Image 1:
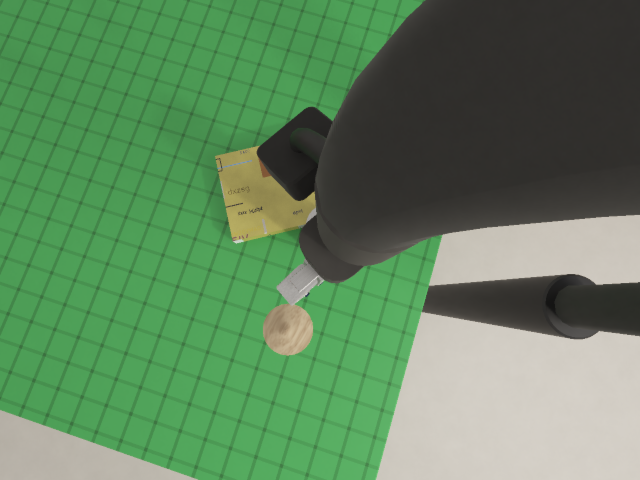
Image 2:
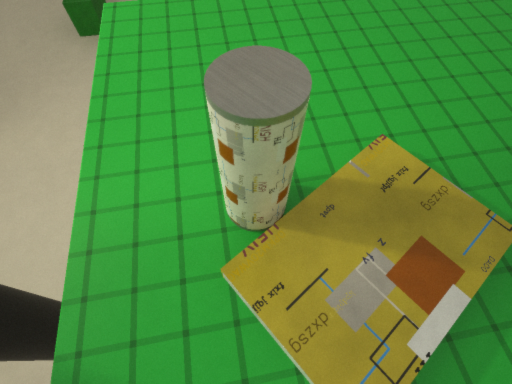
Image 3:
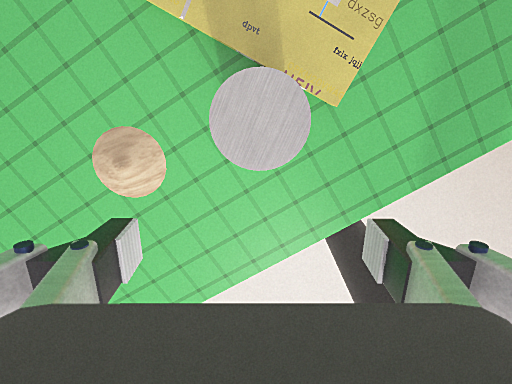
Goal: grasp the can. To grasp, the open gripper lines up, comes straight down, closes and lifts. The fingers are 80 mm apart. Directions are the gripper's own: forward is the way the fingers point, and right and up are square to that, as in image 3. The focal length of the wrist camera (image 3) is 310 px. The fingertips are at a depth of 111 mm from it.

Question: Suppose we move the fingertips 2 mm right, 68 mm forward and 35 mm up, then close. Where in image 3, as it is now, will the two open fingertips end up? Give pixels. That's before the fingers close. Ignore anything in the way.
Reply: [181, 117] and [333, 117]

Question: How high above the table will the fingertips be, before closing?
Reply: 131 mm

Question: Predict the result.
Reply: It's held firmly, and lifts cleanly.
